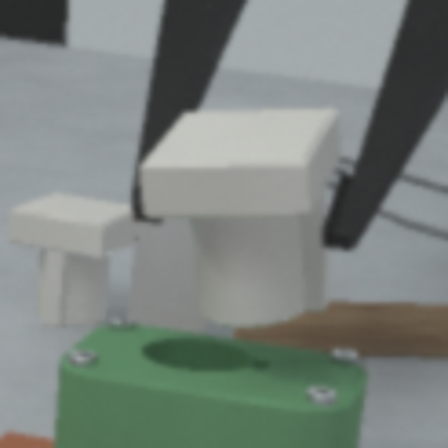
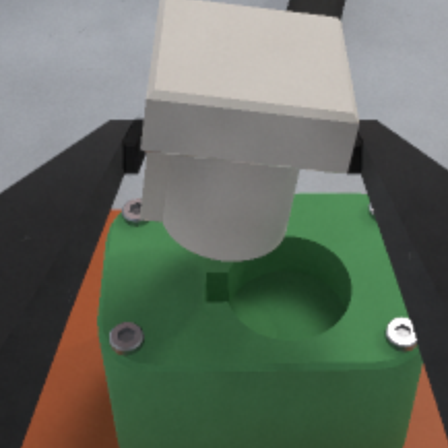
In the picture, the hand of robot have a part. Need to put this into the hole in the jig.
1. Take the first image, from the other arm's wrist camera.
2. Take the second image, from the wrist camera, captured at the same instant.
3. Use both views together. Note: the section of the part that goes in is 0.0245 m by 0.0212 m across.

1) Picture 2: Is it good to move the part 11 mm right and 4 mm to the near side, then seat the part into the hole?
No. Swing the part's tail end 8° left and 10° to the near side, pivoting on its leading end. Then make that move, and push it straight in.
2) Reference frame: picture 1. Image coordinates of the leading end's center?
(255,305)
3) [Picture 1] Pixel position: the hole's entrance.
(197,354)
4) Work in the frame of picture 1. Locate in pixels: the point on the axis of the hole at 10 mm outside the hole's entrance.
(202,305)
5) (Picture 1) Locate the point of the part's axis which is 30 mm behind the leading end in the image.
(242,151)
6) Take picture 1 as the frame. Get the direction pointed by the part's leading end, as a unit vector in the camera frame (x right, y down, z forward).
[0.12, 0.87, 0.47]
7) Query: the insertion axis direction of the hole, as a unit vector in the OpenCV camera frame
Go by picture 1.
[-0.07, 0.93, 0.36]
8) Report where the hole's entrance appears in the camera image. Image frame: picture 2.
(288,286)
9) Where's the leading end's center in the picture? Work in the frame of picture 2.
(223,220)
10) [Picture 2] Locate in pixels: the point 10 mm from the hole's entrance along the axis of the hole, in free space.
(290,250)
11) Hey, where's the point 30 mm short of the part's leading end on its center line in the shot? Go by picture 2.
(250,68)
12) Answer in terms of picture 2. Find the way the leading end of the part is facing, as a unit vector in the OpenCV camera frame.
[-0.15, 0.82, 0.55]
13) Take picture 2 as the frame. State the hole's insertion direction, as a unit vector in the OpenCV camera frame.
[0.00, 0.72, 0.69]
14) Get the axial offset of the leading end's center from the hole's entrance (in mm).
13 mm
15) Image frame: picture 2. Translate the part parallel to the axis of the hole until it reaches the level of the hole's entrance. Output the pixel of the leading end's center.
(225,266)
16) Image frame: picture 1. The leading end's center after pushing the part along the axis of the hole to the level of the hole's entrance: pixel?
(248,369)
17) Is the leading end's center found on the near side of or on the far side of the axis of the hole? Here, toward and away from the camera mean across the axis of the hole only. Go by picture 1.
near side
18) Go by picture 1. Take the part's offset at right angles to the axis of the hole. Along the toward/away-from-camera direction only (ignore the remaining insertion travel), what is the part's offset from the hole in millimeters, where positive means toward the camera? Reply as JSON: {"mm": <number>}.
{"mm": 6}
